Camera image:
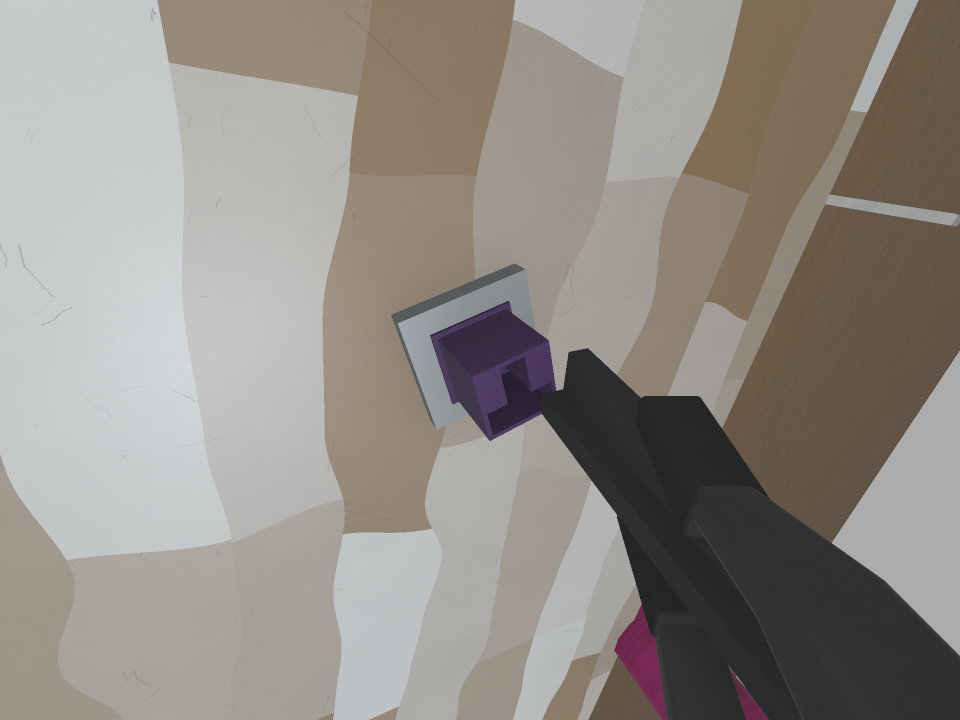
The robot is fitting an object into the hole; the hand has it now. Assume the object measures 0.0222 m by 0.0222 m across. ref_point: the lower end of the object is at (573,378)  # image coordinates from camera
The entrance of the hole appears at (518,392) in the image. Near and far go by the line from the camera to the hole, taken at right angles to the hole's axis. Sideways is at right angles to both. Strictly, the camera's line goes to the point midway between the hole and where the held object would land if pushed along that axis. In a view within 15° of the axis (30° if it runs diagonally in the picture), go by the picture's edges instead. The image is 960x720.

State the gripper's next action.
Swing the object's tail end 7° up in the image, pivoting on its tip. Turn it 12° counterclockwise, as seen from its tail end. Shift the object 15 mm down in the image and 10 mm towards the camera. Then slide it straight in.
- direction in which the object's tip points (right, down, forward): [-0.35, -0.52, 0.78]
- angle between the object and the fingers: 23°
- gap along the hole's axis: 5 mm
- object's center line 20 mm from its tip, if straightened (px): (614,410)
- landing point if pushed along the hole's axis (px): (565,371)
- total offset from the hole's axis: 18 mm
